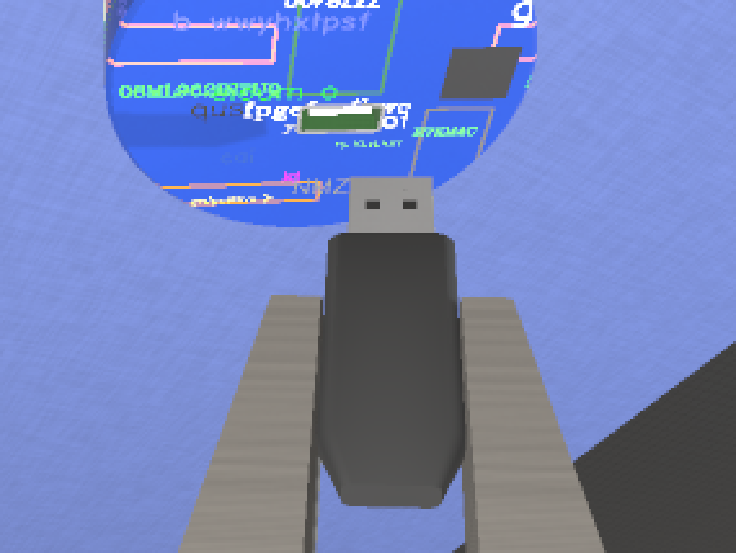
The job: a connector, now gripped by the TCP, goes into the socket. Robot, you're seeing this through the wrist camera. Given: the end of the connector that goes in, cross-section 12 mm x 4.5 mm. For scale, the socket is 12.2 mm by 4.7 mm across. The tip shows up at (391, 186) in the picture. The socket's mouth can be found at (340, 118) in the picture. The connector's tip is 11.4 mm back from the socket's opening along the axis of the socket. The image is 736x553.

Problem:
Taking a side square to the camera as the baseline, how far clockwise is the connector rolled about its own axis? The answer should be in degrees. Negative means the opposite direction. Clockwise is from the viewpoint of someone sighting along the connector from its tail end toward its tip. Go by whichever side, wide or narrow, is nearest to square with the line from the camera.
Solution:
0
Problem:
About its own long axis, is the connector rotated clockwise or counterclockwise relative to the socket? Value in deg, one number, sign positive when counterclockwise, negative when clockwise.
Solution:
10
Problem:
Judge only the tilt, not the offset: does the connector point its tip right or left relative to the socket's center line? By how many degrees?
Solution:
11 degrees right
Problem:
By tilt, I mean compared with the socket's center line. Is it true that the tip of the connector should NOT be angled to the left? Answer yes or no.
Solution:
no
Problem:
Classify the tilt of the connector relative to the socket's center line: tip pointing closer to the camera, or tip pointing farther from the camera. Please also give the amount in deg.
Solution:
4 degrees farther
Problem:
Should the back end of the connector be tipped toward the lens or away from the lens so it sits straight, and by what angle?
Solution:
Away from the lens, 4°
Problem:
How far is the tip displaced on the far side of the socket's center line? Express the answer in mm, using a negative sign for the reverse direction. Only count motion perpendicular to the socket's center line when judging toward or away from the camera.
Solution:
4.7
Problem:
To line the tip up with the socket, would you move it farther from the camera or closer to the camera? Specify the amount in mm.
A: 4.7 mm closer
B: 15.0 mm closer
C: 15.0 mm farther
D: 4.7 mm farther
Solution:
A
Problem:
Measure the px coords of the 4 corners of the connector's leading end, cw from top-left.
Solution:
(349, 175), (432, 175), (431, 196), (350, 196)
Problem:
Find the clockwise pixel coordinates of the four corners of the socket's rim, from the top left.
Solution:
(303, 108), (382, 106), (377, 129), (299, 131)
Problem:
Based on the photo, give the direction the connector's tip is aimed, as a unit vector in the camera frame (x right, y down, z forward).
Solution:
[0.04, -0.66, 0.75]
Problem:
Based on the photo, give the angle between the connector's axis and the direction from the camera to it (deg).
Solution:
47
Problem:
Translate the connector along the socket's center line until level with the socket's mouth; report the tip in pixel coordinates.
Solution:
(375, 131)
